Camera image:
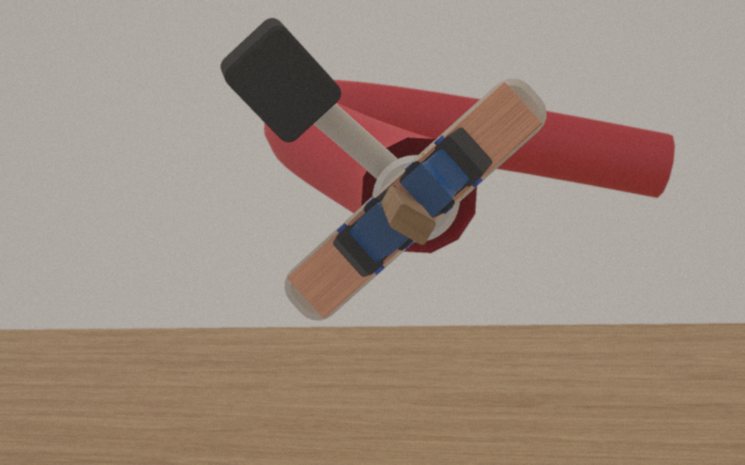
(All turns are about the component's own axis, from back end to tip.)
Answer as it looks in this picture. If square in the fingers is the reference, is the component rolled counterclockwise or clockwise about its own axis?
counterclockwise
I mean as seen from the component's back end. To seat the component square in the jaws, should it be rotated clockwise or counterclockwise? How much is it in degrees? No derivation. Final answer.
18° counterclockwise
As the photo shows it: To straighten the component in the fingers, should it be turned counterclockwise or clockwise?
clockwise
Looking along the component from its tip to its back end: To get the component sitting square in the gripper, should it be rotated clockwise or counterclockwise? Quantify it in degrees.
18° clockwise
